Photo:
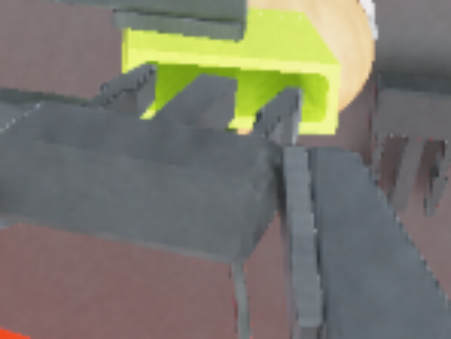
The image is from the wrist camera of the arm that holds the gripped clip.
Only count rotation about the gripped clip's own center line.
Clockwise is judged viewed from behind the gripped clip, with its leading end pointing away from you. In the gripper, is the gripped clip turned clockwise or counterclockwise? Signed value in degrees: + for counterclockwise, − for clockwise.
-5
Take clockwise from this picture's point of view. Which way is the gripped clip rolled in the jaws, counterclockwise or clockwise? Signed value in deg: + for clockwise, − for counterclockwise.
5
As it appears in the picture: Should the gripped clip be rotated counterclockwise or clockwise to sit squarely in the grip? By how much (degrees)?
Counterclockwise, 5 degrees
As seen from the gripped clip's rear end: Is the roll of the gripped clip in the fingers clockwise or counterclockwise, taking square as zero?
Clockwise
